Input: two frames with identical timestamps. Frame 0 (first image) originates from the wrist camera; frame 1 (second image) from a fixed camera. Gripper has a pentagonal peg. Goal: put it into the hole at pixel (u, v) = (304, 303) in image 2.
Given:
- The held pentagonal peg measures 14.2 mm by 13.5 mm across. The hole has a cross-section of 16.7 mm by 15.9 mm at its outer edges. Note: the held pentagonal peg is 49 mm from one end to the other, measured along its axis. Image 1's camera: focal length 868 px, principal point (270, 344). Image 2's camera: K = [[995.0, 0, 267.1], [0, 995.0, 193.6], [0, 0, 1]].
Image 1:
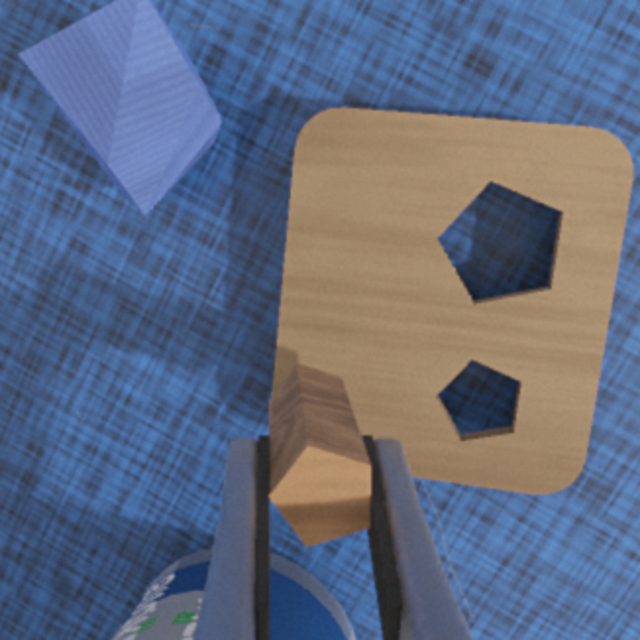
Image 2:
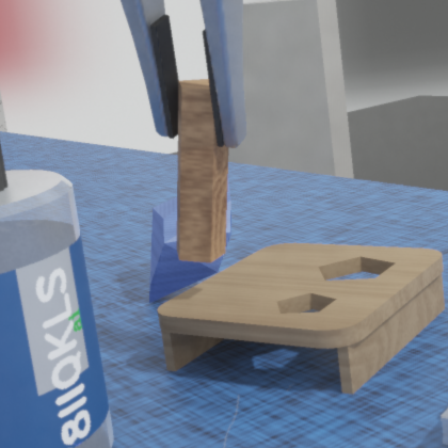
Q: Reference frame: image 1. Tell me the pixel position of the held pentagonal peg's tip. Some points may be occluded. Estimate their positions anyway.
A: (309, 399)
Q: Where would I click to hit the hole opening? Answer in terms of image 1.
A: (480, 402)
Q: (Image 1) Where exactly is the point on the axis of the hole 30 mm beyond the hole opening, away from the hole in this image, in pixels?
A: (489, 448)
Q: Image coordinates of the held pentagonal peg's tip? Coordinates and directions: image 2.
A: (199, 253)
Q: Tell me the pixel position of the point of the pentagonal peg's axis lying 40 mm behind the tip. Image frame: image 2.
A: (202, 115)
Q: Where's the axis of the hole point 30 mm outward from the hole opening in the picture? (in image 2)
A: (291, 195)
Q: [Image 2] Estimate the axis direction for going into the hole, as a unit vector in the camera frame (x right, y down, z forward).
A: [0.12, 0.97, 0.21]
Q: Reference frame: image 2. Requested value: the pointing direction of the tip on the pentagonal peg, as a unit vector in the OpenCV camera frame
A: [-0.04, 0.95, 0.30]
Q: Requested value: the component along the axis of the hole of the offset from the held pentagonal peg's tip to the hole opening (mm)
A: 12.7 mm
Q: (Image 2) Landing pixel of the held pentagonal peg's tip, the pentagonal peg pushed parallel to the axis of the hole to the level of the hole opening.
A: (205, 296)
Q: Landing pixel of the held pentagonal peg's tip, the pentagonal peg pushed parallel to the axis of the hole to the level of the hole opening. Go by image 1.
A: (318, 384)
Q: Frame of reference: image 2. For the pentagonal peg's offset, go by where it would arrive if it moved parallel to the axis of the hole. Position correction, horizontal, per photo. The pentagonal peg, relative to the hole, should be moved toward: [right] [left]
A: Right
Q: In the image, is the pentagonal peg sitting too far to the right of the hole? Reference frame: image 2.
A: No
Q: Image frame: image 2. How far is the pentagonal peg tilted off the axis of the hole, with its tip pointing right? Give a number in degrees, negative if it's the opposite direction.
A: -9
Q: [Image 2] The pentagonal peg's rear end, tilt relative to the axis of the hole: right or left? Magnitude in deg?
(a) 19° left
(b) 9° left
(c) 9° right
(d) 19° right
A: c
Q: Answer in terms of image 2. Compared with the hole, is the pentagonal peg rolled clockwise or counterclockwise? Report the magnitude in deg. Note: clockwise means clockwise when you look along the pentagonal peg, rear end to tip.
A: Counterclockwise, 5°
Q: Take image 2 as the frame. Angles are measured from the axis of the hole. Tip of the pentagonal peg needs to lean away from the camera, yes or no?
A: No
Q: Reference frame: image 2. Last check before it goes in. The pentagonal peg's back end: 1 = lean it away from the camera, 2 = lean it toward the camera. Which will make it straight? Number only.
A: 1
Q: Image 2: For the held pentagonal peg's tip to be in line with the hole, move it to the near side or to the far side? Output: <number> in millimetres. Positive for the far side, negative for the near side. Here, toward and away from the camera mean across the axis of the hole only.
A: -17.5
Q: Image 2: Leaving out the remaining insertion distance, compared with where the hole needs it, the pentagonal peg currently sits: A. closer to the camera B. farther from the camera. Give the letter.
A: B
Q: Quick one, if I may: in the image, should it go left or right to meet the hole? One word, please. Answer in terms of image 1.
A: right
